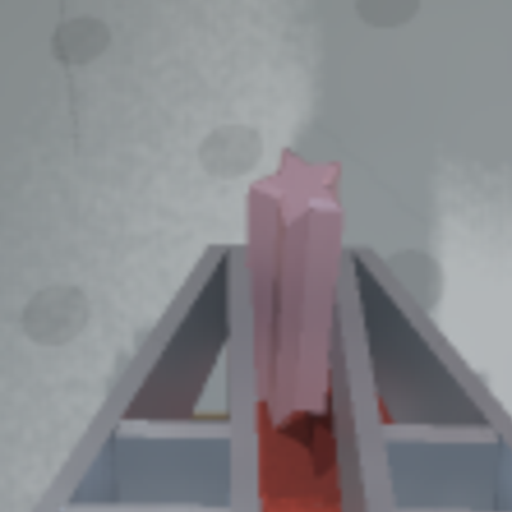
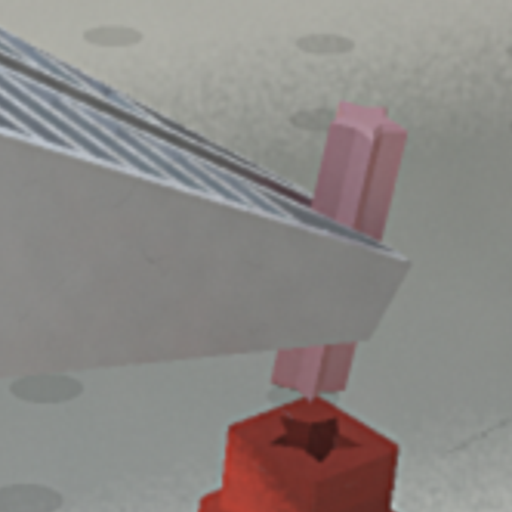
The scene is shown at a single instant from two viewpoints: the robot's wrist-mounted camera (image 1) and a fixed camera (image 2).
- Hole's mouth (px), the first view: (331, 429)
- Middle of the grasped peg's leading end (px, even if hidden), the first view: (286, 391)
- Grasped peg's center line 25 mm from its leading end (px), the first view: (298, 220)
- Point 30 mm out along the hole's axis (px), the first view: (319, 242)
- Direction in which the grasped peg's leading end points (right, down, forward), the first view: [0.00, 0.72, 0.69]
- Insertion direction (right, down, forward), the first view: [0.09, 0.69, 0.72]
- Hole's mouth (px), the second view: (313, 437)
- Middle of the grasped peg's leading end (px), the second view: (305, 384)
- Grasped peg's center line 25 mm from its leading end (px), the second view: (358, 161)
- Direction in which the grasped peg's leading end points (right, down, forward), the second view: [-0.24, 0.82, 0.51]
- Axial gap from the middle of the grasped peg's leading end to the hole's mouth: 3.5 mm
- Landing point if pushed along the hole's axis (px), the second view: (301, 415)
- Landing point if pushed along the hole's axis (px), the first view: (288, 410)
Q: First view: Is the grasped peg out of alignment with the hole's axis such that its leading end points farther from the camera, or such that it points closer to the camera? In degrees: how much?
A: Closer, 2.6°
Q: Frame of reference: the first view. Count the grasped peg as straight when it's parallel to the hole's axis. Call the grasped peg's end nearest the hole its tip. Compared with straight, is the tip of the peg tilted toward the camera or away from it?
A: The tip is tilted 2.6° toward the camera.
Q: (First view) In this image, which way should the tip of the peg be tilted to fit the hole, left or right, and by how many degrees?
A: Right, 5.2 degrees
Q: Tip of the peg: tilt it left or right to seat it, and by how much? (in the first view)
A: Right by 5.2°
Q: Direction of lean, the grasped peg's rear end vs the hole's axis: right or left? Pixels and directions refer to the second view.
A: Right
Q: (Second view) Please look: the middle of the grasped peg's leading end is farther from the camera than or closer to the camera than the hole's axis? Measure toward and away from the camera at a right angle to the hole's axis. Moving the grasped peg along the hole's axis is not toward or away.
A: Farther
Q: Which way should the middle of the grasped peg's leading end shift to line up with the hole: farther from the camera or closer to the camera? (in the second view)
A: Closer
